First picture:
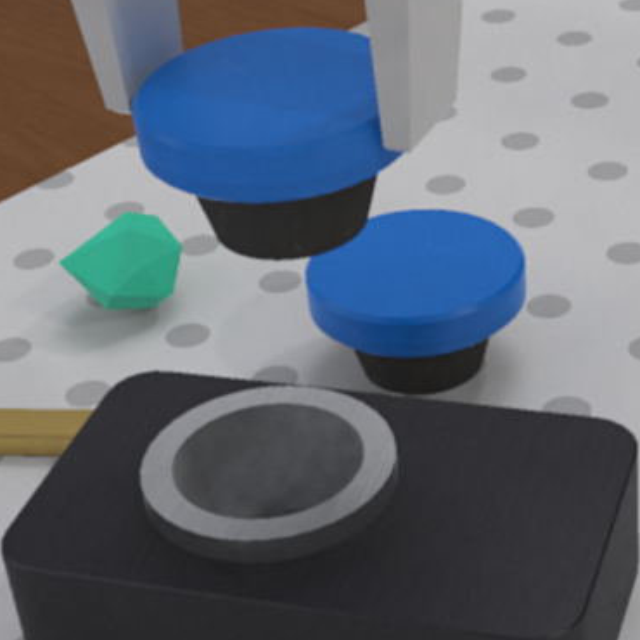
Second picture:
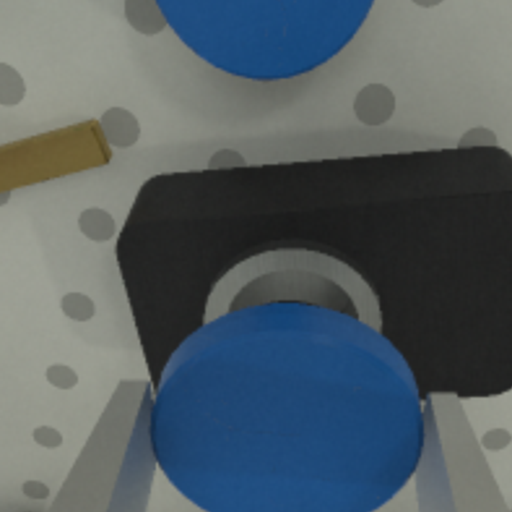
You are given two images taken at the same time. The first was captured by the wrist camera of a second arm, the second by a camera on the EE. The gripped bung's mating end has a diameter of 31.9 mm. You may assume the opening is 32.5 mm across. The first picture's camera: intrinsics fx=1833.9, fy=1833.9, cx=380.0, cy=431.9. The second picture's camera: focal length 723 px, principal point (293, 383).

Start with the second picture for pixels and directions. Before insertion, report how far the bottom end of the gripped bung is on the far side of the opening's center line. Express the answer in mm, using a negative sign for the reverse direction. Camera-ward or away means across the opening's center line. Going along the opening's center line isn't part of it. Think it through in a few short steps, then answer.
The second picture: leading end at (290, 357), opening at (292, 328)
The first picture: leading end at (291, 221), opening at (267, 458)
Let g be the gap along the axis, d the offset away from the second picture's camera, and s the offset to the right in the second picture
s ≈ -0.2 mm
In the second picture it looks 5.4 mm out along the axis: 0.57 g + 0.82 d = 5.4
In the first picture it looks 37.8 mm out along the axis: 0.81 g - 0.49 d - 0.32 s = 37.8
Solving: g = 35.6 mm, d = -18.2 mm
Answer: -18.2
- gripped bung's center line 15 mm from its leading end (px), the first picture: (280, 138)
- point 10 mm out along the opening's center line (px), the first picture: (260, 410)
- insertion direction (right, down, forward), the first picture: [0.08, 0.81, 0.58]
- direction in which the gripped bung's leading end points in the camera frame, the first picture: [0.08, 0.81, 0.58]
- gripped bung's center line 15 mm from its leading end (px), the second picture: (288, 409)
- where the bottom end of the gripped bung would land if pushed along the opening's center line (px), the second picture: (294, 262)
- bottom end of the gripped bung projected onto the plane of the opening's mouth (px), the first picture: (314, 399)
